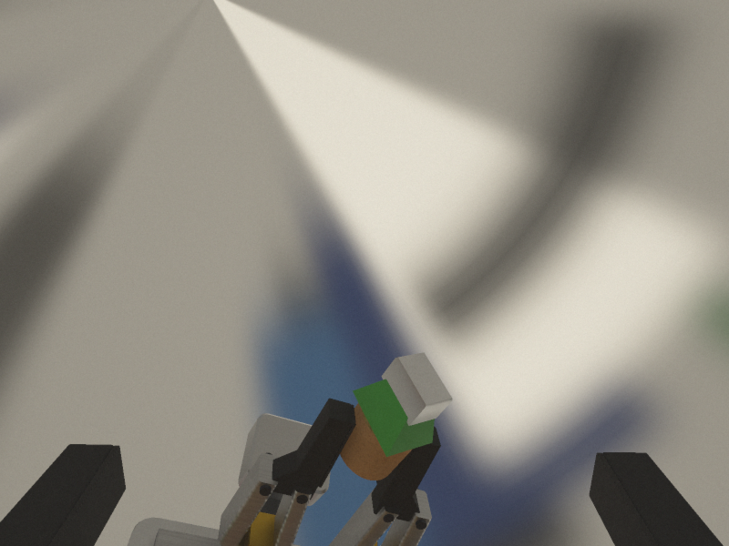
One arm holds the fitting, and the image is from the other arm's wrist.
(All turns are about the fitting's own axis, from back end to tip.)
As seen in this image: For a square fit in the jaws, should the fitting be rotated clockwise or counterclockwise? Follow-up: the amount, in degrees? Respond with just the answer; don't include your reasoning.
Clockwise, 29 degrees
